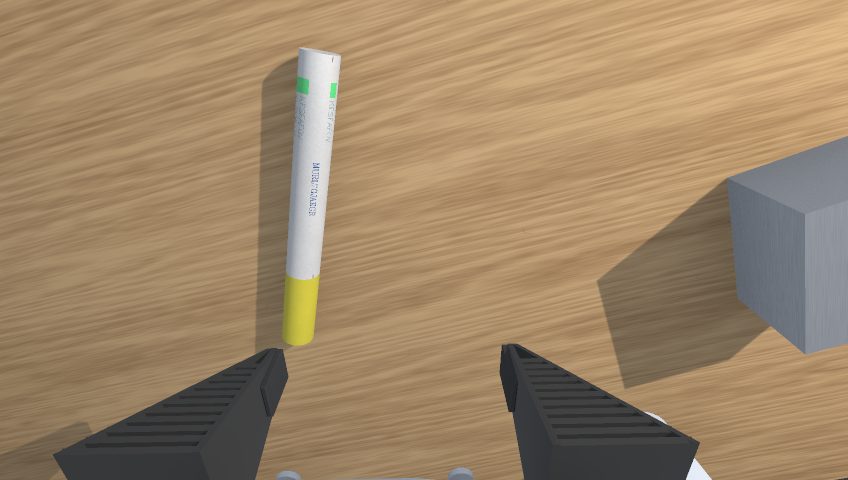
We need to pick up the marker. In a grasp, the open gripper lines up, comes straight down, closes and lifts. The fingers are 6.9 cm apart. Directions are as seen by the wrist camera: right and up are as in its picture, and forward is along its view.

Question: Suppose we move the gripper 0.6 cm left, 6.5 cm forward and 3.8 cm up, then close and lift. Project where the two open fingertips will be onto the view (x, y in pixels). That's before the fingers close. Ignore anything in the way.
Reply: (318, 243) and (463, 240)

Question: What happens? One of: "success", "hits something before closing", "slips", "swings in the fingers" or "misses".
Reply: hits something before closing
